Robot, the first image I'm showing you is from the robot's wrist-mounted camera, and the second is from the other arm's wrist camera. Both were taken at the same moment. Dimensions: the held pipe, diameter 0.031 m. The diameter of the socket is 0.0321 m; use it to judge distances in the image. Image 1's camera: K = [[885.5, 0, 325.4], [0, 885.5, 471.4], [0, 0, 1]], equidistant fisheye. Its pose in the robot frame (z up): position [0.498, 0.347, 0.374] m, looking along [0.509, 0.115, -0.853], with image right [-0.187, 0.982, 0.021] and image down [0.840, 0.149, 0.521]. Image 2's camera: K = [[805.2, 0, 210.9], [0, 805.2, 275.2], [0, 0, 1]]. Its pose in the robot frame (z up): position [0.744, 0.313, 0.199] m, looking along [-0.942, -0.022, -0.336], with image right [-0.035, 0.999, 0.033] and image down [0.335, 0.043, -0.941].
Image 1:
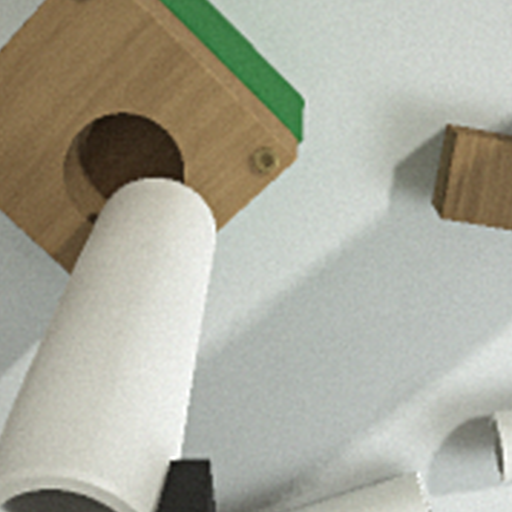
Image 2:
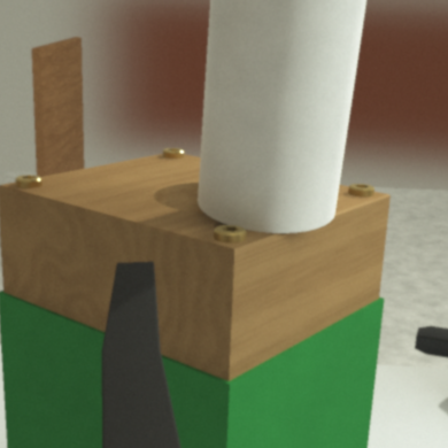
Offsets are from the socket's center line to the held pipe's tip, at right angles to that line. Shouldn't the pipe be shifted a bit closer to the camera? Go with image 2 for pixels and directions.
No
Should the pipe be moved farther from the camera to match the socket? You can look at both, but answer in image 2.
Yes
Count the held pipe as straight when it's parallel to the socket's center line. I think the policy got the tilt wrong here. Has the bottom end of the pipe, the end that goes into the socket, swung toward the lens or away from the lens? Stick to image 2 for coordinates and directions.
away
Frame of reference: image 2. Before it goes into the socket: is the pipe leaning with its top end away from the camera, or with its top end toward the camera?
toward
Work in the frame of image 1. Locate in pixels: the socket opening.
(123,173)
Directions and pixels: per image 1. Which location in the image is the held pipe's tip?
(156,233)
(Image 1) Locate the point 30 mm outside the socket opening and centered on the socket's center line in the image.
(97,201)
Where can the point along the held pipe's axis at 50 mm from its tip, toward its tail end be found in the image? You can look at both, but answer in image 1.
(126,328)
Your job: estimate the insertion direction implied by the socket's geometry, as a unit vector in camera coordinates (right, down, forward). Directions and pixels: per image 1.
[-0.02, -0.52, 0.85]
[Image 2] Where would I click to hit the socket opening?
(219,197)
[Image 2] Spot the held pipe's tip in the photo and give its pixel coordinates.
(266,205)
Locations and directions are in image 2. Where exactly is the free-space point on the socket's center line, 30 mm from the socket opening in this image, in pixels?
(224,70)
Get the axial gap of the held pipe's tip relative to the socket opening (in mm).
2.2 mm
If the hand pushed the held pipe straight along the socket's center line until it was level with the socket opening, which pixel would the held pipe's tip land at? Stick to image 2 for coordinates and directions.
(265,214)
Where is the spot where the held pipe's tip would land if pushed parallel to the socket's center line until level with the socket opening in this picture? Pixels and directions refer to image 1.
(157,231)
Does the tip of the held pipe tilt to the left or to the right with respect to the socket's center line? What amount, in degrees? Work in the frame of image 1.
left, 1°
